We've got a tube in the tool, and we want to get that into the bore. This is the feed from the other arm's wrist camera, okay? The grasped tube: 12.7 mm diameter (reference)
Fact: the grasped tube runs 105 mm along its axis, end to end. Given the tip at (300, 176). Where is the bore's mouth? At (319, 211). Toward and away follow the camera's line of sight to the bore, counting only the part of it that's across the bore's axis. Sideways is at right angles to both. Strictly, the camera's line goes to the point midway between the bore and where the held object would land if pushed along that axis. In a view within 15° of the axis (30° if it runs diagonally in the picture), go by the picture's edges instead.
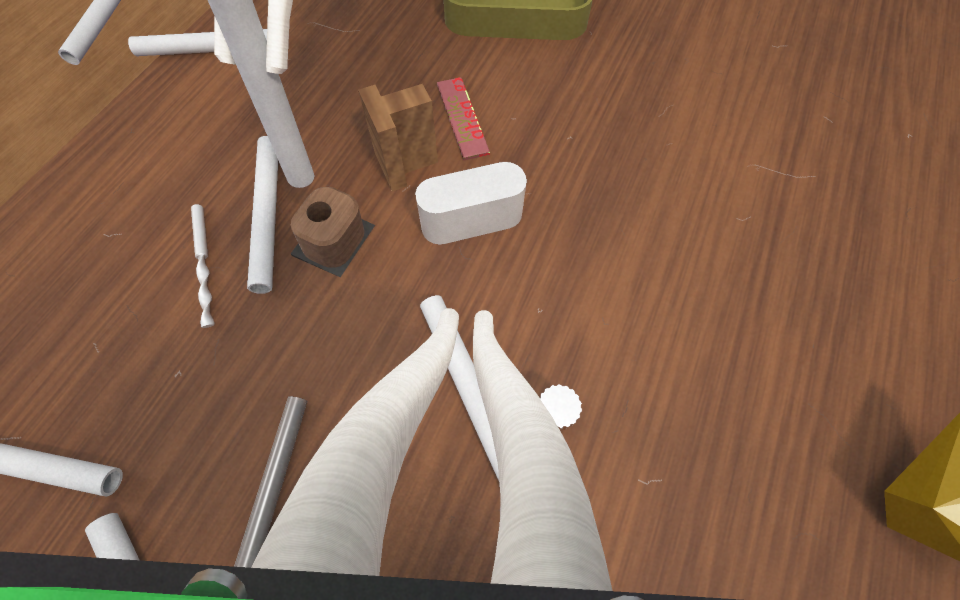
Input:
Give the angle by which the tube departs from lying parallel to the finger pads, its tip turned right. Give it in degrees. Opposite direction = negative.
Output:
0
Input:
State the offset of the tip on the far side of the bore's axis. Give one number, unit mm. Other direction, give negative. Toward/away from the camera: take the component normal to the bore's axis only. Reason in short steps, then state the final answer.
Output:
Tip at (300, 176), bore at (319, 211)
Gap along the axis ≈ 35.1 mm
Pushed straight in, it lands at (316, 217)
Its miss has a component of 4.8 px toward the camera
Scale that way ≈ 1.57 px/mm
Offset = 4.8 / 1.57 = 3.1 mm
Answer: -3.1
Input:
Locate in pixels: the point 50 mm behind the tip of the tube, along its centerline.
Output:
(268, 95)
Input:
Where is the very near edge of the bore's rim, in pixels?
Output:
(322, 221)
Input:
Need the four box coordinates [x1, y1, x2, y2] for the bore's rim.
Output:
[306, 201, 331, 222]
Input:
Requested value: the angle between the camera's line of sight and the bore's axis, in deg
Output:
35°
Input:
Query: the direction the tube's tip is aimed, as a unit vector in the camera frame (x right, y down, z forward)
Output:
[-0.06, 0.40, 0.91]
